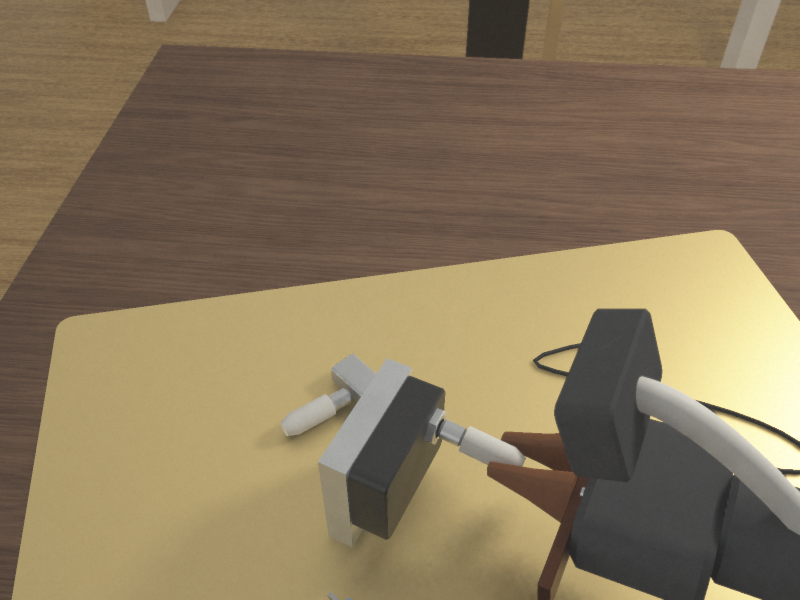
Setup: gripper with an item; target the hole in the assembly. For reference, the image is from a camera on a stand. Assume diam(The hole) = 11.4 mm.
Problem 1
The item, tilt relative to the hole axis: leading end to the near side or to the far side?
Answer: near side
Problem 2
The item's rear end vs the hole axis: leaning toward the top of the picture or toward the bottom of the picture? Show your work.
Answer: Leading end at (440, 427)
30 mm back along its center line: (492, 451)
If it were straight, that would be at (492, 448)
The difference has a component of 3.1 px toward the bottom of the picture
At about 1.92 px/mm, that's 3.1 / 1.92 = 1.6 mm
Its rear end leans asin(1.6 / 30) = 3° that way, so its leading end points toward the top of the picture
Answer: down
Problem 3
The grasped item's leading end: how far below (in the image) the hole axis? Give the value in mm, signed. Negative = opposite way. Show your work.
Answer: Leading end at (440, 427), hole at (439, 428)
Gap along the axis ≈ 0.5 mm
Pushed straight in, it lands at (439, 427)
Its miss has a component of 1.0 px toward the top of the picture
Scale that way ≈ 1.88 px/mm
Offset = 1.0 / 1.88 = 0.5 mm
Answer: -0.5
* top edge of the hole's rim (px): (443, 418)
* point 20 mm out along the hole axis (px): (474, 442)
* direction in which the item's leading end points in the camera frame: [-0.89, -0.39, 0.24]
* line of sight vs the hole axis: 78°
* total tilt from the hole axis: 6°
